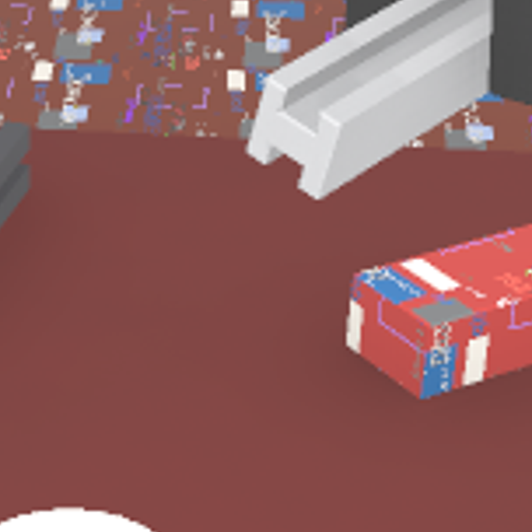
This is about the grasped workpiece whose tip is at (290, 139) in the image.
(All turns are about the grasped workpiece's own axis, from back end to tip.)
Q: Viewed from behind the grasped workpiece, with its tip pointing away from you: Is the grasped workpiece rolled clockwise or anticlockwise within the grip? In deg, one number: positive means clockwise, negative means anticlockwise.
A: -18
